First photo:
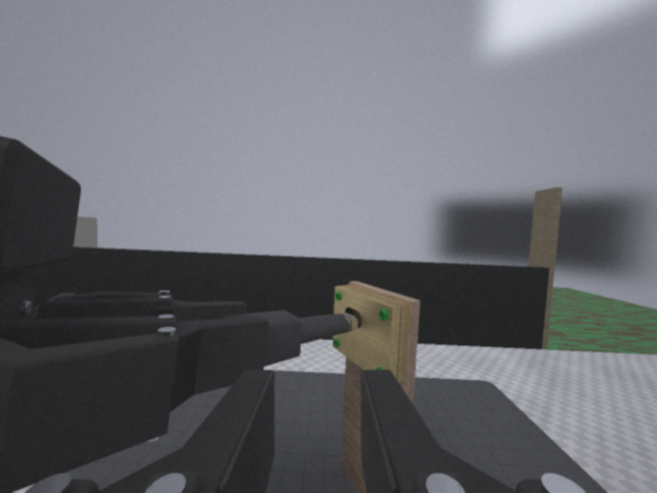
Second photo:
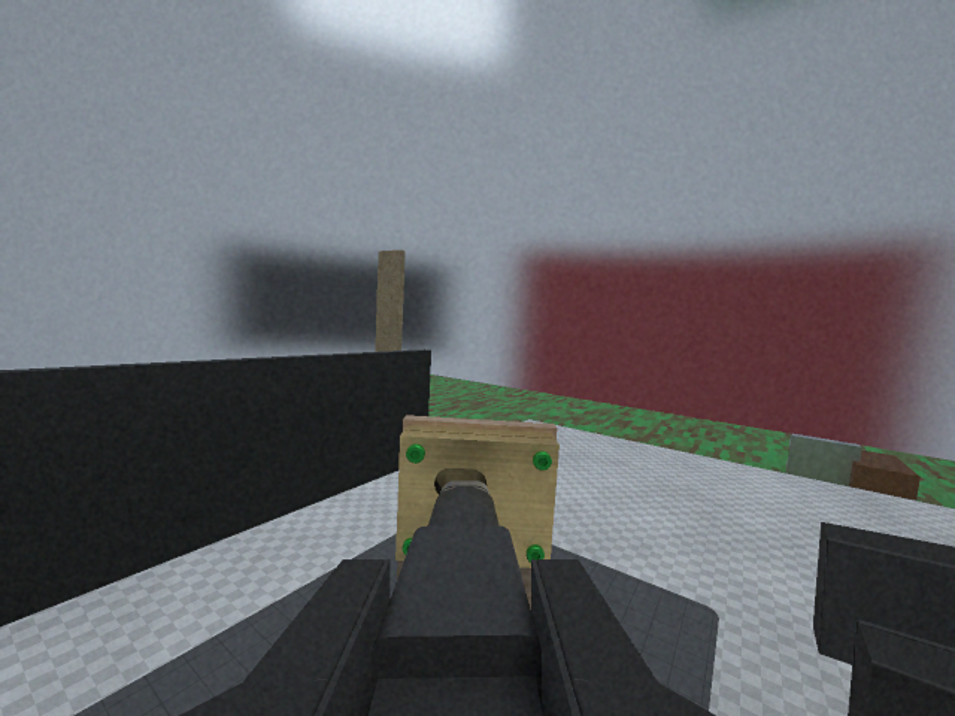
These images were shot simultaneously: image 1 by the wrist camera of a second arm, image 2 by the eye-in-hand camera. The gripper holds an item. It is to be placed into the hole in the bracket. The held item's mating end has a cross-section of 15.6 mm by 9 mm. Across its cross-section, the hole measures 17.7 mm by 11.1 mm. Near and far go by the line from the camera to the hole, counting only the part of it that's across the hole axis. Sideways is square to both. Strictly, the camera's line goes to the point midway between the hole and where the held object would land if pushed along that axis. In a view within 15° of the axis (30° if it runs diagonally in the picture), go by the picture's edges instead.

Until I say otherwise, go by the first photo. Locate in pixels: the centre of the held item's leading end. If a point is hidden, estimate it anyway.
(349, 321)

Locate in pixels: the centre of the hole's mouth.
(352, 317)

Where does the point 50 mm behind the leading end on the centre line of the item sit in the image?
(275, 335)

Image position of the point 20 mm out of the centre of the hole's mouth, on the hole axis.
(326, 322)

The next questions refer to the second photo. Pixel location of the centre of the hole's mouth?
(460, 484)

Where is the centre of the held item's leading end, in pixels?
(464, 493)

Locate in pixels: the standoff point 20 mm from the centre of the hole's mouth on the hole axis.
(457, 513)

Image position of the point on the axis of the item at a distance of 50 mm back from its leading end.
(461, 594)

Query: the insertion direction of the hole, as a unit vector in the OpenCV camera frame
[0.01, -0.10, 0.99]

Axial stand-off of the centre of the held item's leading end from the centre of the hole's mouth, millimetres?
3.6 mm

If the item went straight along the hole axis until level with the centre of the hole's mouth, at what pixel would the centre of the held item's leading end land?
(465, 488)

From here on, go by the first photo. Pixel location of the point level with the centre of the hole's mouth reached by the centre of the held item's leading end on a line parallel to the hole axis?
(354, 320)

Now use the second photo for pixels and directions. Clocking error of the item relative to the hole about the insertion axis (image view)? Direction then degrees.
CCW 3 deg

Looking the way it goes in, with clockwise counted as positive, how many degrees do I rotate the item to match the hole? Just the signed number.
+3

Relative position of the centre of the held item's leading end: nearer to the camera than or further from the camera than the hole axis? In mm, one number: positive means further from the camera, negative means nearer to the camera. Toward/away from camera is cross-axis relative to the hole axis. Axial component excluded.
1.4

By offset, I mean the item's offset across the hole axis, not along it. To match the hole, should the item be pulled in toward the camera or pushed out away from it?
Pulled in

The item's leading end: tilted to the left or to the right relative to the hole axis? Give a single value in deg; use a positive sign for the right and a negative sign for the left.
-1

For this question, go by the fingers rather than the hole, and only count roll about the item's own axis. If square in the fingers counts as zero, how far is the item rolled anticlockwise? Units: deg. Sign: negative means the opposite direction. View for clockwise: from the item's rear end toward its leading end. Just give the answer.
0

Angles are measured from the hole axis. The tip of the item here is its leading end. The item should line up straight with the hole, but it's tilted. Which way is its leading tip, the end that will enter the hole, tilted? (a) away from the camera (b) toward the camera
a

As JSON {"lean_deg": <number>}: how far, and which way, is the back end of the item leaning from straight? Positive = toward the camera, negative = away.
{"lean_deg": 2}

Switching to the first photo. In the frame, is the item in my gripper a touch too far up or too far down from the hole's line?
down

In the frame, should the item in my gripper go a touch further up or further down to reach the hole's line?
up
